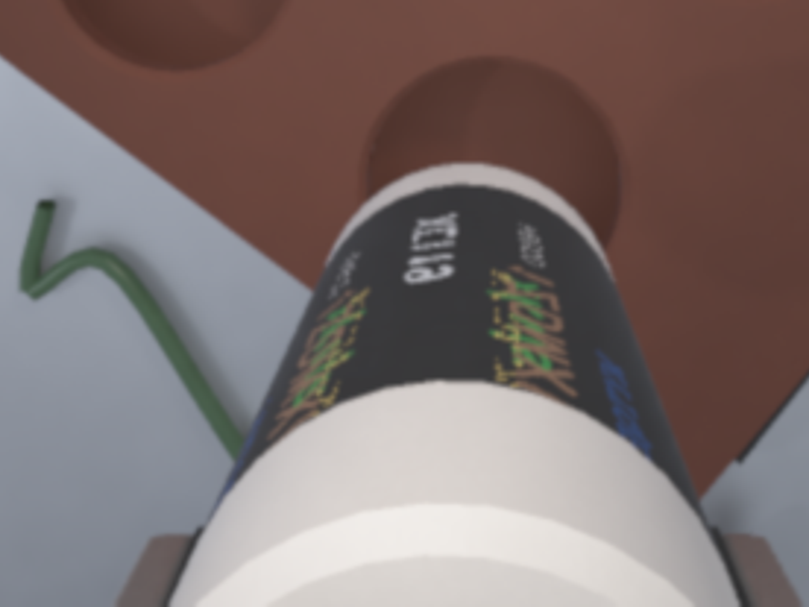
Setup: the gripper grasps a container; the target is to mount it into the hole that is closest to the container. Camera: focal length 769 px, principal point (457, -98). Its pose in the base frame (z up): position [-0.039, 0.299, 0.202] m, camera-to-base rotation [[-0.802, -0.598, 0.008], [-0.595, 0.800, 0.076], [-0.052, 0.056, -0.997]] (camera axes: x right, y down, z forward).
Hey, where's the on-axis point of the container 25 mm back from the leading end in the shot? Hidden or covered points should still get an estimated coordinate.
(464, 393)
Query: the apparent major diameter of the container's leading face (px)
277
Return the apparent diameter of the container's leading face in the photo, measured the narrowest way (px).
268
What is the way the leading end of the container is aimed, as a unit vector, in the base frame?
[-0.04, 0.09, -1.00]
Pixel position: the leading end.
(467, 309)
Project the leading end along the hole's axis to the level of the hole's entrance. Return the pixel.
(474, 202)
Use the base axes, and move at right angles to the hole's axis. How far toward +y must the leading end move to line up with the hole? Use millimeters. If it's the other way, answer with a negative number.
-4.8
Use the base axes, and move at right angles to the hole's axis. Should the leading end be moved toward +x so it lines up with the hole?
no
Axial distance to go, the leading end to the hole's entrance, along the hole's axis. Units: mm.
42.9 mm
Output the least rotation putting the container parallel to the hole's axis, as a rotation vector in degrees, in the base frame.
[-5, -2, 0]
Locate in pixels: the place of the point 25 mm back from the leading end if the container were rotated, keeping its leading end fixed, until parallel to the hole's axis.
(460, 408)
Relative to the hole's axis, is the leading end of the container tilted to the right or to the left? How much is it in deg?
1 degree left
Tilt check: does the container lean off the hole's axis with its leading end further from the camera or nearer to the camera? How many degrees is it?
5 degrees further
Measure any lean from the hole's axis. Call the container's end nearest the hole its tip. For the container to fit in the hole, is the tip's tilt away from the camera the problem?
Yes
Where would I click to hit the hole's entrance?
(493, 191)
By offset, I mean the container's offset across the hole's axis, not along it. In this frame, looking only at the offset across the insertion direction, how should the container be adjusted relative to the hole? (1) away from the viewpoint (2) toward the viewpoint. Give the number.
2
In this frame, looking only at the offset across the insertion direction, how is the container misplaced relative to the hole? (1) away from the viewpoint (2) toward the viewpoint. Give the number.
1
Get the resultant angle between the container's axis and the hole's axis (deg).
6
